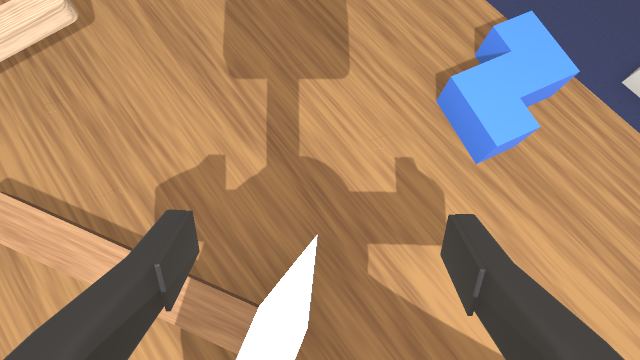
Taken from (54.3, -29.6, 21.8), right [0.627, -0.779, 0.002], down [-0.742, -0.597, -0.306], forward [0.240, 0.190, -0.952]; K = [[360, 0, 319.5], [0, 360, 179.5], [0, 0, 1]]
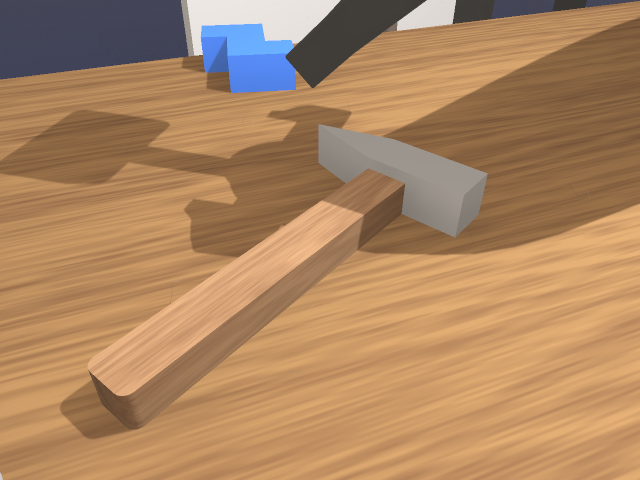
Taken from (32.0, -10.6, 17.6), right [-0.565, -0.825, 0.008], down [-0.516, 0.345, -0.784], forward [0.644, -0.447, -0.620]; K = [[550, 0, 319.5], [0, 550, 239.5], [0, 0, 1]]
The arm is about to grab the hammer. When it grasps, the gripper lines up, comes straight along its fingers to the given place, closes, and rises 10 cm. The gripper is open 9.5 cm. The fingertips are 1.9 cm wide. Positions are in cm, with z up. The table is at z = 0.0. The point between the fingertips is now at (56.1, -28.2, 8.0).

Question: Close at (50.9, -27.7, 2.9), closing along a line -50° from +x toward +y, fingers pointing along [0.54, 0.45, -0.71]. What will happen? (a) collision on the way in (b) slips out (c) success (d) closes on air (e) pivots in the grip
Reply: b
